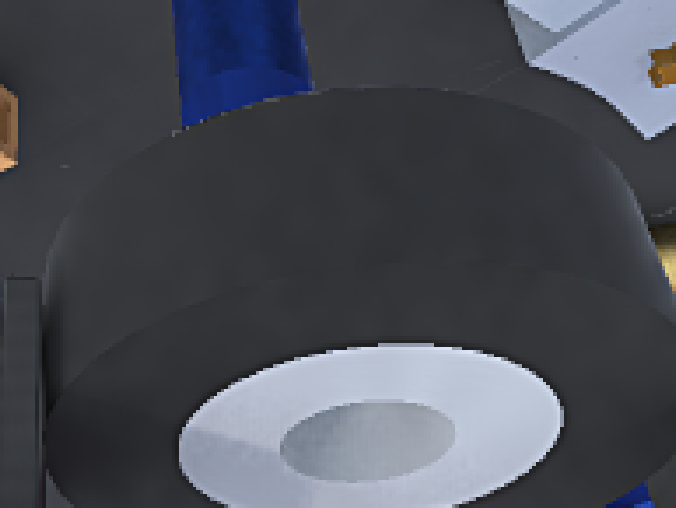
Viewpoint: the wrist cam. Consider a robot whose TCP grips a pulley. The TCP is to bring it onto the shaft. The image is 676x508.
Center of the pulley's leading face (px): (334,267)
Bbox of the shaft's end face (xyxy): [181, 66, 316, 153]
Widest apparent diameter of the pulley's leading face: 592 px
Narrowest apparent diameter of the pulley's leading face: 325 px
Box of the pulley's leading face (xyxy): [45, 75, 633, 407]
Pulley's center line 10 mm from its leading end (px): (366,438)
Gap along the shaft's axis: 1.16 cm
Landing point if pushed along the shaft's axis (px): (305,108)
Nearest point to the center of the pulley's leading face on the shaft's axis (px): (270,270)
